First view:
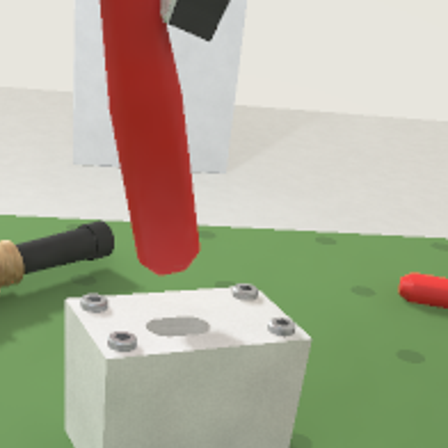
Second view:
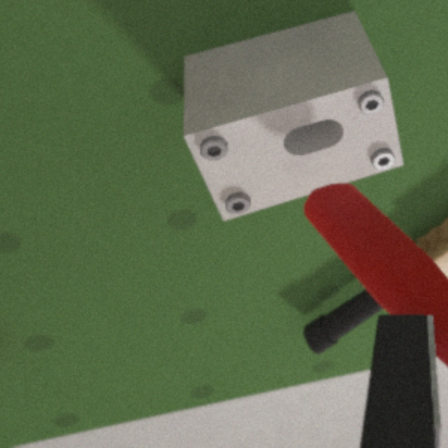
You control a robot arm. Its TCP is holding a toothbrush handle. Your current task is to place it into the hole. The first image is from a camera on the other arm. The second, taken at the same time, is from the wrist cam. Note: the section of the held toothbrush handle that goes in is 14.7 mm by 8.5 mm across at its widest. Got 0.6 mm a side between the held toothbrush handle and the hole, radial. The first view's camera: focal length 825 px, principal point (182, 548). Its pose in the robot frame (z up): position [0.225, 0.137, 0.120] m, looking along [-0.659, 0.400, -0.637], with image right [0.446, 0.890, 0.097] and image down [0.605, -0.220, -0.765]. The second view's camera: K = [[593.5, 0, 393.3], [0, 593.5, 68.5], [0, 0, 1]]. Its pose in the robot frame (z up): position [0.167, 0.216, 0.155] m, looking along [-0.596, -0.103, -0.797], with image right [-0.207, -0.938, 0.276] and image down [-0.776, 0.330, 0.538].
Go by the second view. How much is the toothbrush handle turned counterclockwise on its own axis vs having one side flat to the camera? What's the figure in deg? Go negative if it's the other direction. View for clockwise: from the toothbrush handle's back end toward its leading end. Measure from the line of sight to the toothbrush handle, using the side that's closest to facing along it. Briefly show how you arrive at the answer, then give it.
Across its leading end, its midline runs from (308, 199) to (339, 189)
Square to the camera, that would run from (311, 207) to (336, 182)
So it's rolled about 33° clockwise
=> -33
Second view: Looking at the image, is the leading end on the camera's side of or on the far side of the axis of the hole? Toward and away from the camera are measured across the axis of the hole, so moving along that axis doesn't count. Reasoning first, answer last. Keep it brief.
The second view: leading end at (324, 194), hole at (314, 137)
The first view: leading end at (171, 266), hole at (178, 326)
Let g be the gap along the axis, d the offset away from the second view's camera, and s the offset to the right in the second view
s ≈ -1.2 mm
In the second view it looks 14.7 mm out along the axis: 0.65 g + 0.76 d = 14.7
In the first view it looks 13.4 mm out along the axis: 0.91 g + 0.38 d - 0.16 s = 13.4
Solving: g = 10.0 mm, d = 10.8 mm
=> Far side
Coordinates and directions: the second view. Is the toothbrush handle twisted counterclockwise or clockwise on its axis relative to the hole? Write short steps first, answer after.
Across its leading end, its midline runs from (308, 199) to (339, 189)
Matched to the hole, that would run from (309, 203) to (338, 186)
So it's rolled about 13° clockwise
=> Clockwise
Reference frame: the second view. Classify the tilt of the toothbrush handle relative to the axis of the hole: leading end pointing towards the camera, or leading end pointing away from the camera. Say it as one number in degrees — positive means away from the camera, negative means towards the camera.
+12
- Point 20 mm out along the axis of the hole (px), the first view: (187, 240)
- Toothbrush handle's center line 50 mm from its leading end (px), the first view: (136, 43)
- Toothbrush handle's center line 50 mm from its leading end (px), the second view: (437, 313)
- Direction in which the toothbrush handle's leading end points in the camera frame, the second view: [-0.52, -0.27, 0.81]
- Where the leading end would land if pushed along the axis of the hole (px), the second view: (317, 168)
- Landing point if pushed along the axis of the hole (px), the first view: (167, 306)
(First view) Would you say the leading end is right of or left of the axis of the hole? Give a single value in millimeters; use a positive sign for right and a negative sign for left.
-3.1
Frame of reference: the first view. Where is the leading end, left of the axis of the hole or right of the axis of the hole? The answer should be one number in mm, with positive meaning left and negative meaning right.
+3.1
